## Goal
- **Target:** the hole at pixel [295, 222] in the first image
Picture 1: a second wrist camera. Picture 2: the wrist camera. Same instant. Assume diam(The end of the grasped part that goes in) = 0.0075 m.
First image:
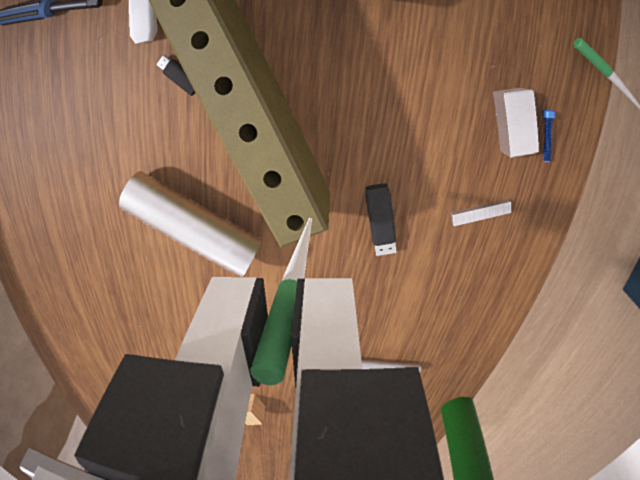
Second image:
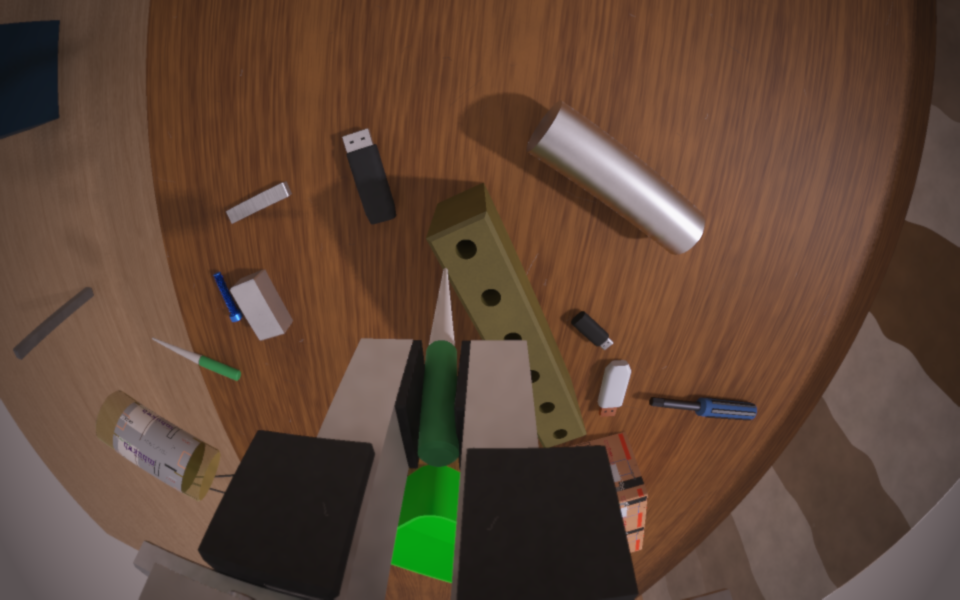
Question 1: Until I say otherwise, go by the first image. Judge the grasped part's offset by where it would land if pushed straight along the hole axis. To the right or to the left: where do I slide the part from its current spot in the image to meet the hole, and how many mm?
To the left, 7 mm
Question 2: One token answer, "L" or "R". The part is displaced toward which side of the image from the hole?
R
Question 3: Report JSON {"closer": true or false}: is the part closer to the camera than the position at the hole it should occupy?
{"closer": true}
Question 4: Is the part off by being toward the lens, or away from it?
Toward the lens, 7 mm.
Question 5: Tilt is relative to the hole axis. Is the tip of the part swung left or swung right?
It's swung right.
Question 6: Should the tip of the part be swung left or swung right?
It should be swung left.
